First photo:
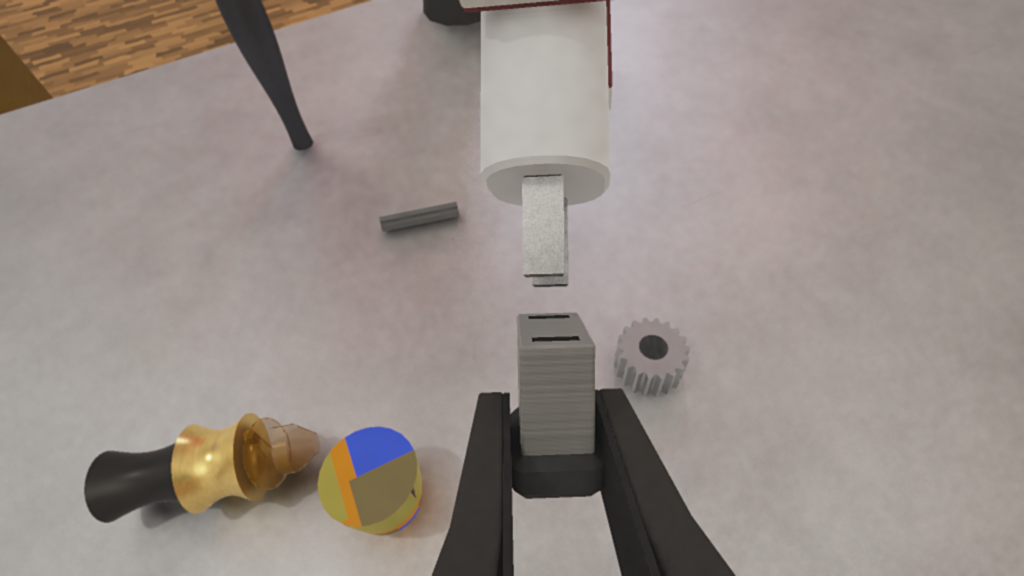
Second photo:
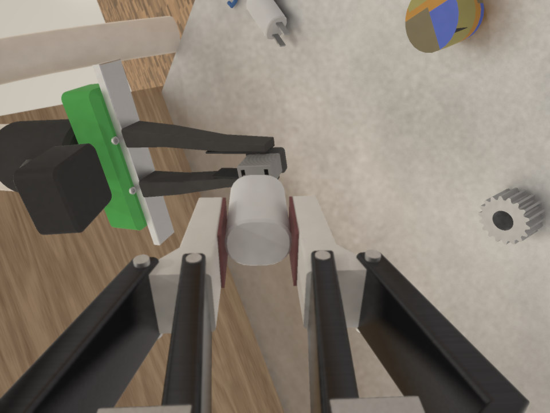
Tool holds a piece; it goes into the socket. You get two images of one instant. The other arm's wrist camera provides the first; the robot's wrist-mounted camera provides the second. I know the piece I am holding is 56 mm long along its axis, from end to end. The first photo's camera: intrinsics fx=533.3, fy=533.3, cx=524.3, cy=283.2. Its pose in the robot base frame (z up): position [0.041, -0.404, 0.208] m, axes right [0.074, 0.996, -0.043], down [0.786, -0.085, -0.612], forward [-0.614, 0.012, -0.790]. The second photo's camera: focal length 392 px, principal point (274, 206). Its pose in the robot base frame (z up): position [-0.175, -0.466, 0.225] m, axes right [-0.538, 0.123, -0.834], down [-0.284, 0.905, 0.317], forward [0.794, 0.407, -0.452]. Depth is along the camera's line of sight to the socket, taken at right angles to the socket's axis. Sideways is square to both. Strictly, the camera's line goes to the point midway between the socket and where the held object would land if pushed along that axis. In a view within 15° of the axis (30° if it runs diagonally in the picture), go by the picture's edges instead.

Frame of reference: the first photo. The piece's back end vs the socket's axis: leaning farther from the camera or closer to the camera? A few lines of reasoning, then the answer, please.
If it were straight, the piece would be seen about 79° from end-on
It's seen about 97° from end-on
Its back end leans 97 - 79 = 18° farther from the camera, so its tip points closer to the camera
Final answer: farther
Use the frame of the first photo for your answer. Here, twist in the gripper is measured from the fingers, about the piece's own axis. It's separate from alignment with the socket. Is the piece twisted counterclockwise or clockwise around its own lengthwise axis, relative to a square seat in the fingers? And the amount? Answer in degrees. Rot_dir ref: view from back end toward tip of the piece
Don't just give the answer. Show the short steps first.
Across its tip, its midline runs from (528, 282) to (566, 282)
Square in the fingers, that would run from (528, 282) to (566, 282)
So it's rolled about 0°
Final answer: 0 degrees
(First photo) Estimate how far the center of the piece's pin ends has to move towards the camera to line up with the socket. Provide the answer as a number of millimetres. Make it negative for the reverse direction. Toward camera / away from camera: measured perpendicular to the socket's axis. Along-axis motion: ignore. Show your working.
The first photo: tip at (547, 282), socket at (552, 327)
The second photo: tip at (257, 180), socket at (255, 175)
Let g be the gap along the axis, d the offset away from the first photo's camera, and s the offset to the right in the first photo
s ≈ -0.7 mm
In the first photo it looks 7.2 mm out along the axis: 0.96 g + 0.27 d = 7.2
In the second photo it looks 2.2 mm across the axis (right is positive): 0.78 d + 0.62 s = 2.2
Solving: g = 6.6 mm, d = 3.4 mm
Final answer: 3.4
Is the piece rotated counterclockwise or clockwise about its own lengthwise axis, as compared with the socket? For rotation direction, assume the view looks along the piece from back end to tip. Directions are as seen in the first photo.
clockwise
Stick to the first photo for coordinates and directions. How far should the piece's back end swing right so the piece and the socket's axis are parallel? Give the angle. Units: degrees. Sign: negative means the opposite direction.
0
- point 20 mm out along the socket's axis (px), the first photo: (550, 199)
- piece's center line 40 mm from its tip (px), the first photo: (545, 51)
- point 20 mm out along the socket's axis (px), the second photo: (242, 193)
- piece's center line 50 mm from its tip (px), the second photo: (258, 234)
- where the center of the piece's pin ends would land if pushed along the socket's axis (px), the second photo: (261, 174)
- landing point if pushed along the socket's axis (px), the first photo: (547, 321)
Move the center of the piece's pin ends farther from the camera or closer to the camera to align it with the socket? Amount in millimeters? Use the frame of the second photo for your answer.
farther, 2.6 mm
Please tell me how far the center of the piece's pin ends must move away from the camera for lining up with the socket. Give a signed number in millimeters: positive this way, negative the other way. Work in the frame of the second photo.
2.6
